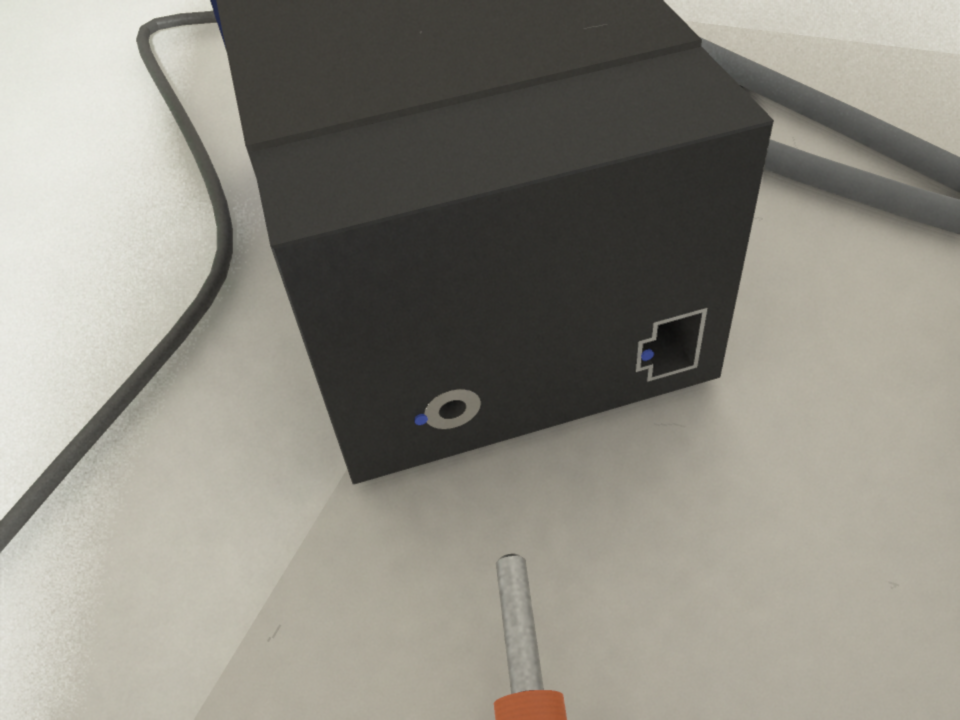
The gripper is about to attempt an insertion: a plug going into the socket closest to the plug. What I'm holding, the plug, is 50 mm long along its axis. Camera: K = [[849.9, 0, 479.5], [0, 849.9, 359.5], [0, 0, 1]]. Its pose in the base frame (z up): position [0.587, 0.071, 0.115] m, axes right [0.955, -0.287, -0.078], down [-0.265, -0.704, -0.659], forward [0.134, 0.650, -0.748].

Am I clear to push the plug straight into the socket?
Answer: Not yet. Tilt the plug's tail end 12 deg right and 5 deg towards the camera, pivoting on its tip. Move the plug 0.5 mm left and 0.9 mm towards the camera. Then push it straight in.
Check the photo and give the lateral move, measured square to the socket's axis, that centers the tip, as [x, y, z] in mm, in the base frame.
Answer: [-0.6, 0.0, 0.8]
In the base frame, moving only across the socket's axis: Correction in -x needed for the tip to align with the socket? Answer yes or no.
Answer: Yes
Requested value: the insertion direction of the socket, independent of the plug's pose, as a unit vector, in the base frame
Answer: [0.00, 1.00, 0.00]
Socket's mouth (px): (452, 409)
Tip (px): (510, 557)
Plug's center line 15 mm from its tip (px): (525, 674)
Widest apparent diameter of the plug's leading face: 21 px
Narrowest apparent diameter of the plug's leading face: 8 px
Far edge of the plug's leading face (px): (511, 561)
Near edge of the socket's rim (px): (449, 400)
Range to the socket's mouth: 12.9 cm
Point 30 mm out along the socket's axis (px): (514, 582)
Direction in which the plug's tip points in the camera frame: [-0.10, -0.81, 0.57]
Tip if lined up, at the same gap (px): (505, 556)
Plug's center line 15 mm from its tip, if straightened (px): (548, 664)
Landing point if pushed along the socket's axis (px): (457, 411)
